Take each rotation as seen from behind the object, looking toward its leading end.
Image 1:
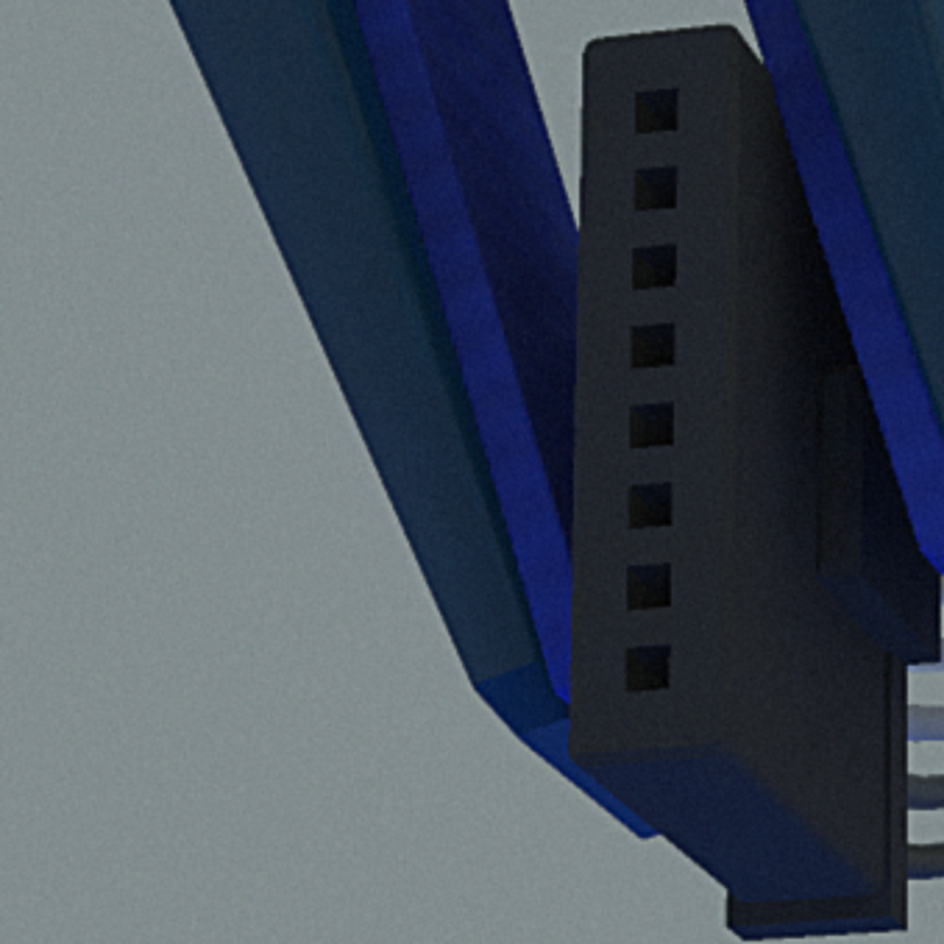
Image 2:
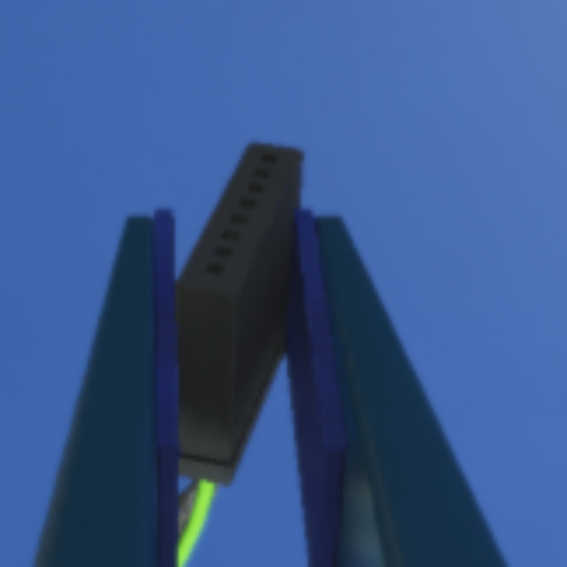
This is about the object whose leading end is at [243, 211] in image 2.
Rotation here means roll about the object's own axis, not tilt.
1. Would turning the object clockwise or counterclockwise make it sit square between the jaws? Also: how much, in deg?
17.3 degrees clockwise
